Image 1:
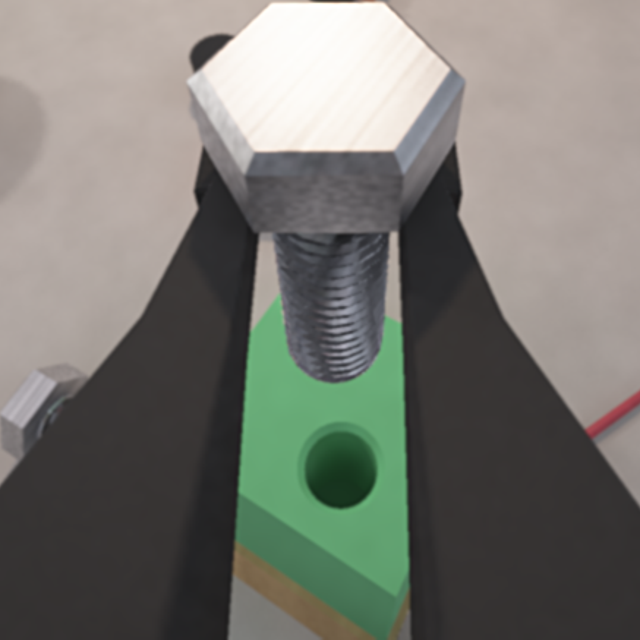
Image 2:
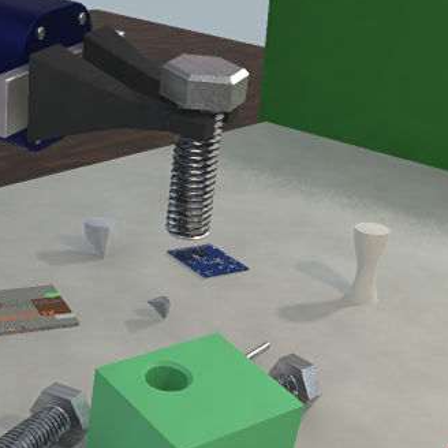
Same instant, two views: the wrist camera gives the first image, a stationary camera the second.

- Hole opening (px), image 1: (341, 466)
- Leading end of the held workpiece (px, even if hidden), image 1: (334, 338)
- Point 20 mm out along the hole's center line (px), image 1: (341, 438)
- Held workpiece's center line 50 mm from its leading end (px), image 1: (330, 190)
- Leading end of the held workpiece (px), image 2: (187, 231)
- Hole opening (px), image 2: (167, 375)
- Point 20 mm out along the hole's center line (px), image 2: (172, 341)
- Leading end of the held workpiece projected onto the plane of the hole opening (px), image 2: (163, 372)
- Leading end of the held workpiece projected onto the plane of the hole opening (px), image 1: (336, 475)
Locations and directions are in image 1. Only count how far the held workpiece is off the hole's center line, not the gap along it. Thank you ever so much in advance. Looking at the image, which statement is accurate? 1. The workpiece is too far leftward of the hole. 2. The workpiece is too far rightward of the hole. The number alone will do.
1
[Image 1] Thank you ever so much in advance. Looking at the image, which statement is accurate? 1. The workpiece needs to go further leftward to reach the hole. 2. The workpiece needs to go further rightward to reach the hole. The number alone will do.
2
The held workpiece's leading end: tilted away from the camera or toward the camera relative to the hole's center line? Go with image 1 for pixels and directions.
Away
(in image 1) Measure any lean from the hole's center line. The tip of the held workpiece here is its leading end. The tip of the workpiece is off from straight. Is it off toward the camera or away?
away
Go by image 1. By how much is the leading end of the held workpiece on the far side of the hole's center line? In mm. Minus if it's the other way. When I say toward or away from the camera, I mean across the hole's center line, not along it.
-2.4
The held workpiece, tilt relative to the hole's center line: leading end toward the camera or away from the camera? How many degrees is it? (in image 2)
Toward, 1°
